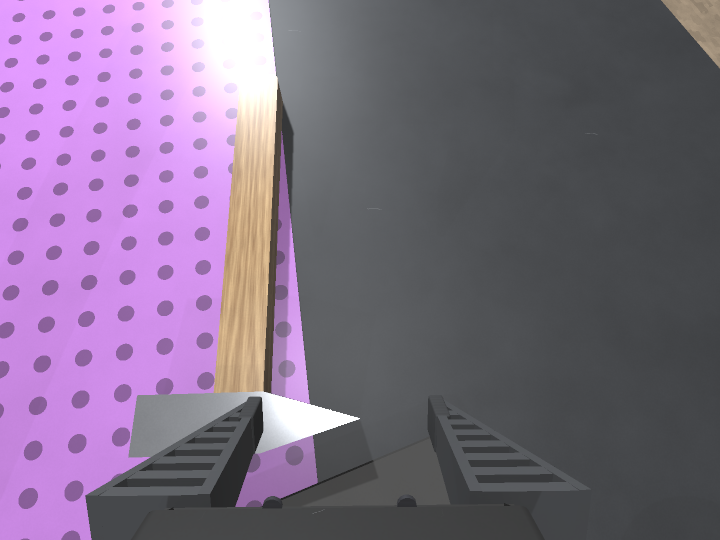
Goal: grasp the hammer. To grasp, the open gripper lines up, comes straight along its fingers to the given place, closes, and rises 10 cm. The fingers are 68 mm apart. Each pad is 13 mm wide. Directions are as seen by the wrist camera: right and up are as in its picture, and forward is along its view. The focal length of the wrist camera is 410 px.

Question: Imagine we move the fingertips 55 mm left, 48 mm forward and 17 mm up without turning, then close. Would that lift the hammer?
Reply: Yes.
